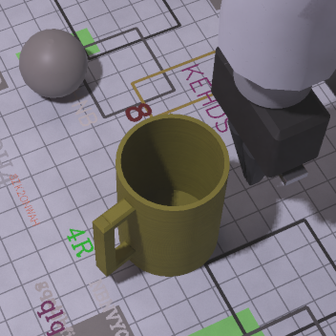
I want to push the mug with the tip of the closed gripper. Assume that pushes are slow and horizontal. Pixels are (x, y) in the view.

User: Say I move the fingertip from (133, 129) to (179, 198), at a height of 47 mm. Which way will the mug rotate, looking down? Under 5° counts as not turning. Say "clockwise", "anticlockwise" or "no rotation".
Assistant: clockwise

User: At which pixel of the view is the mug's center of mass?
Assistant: (163, 207)

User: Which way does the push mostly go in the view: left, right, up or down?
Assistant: down
